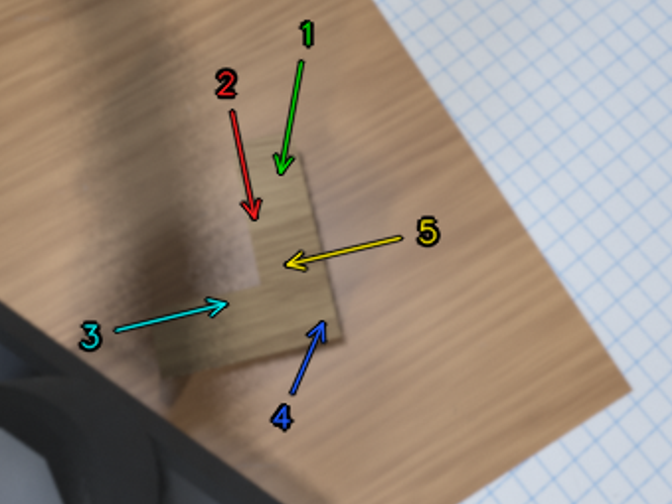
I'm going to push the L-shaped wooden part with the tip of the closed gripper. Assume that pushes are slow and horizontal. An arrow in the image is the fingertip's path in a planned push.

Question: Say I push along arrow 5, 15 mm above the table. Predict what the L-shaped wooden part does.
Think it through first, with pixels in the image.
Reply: The push goes from (400, 238) to (287, 264).
In the image, it goes mostly left.
The center of mass is at (263, 271).
The push's line passes through the center of mass.
Pushing left, through the center of mass, slides it with almost no turn.
Answer: It slides along with almost no turn.
